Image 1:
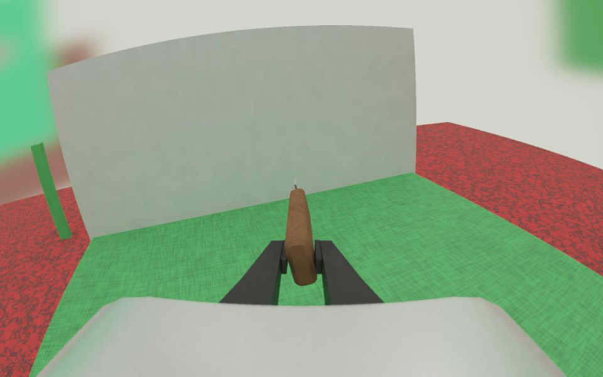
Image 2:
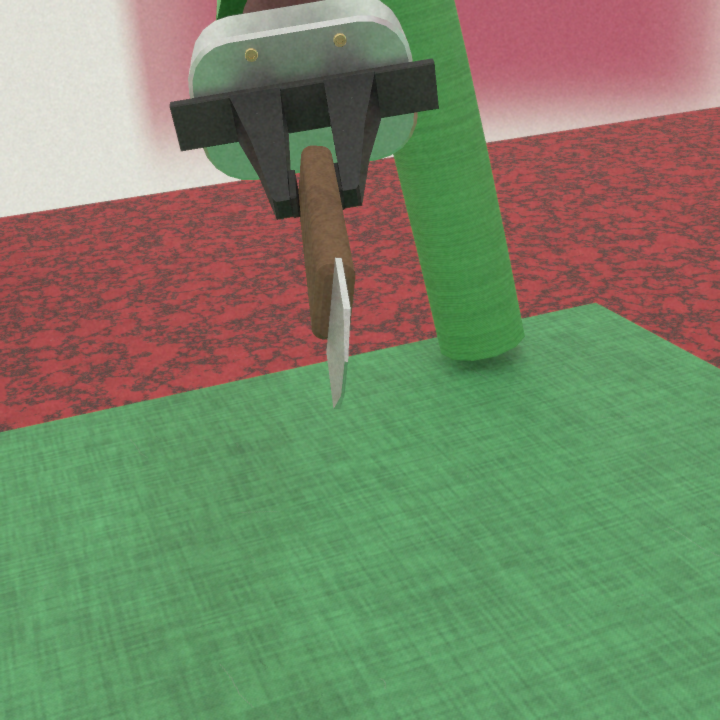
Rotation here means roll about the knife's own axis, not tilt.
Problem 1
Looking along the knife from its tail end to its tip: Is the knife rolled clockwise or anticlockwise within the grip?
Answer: anticlockwise
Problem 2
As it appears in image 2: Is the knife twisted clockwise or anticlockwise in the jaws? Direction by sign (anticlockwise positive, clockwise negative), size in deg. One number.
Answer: -14
